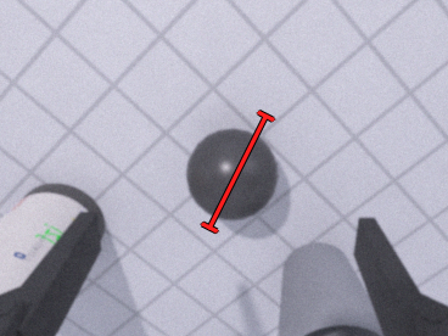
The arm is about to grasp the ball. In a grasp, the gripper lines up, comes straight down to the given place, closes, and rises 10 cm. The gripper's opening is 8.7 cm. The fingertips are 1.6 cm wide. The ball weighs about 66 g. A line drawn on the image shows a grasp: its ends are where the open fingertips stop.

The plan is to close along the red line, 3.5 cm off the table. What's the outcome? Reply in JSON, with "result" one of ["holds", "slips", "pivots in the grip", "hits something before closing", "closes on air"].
{"result": "holds"}
